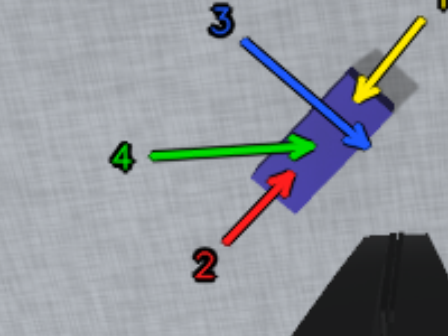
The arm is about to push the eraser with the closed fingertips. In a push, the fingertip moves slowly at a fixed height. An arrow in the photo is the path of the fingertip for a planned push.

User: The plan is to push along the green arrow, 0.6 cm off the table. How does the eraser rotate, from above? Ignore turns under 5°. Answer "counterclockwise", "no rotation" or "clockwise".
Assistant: counterclockwise
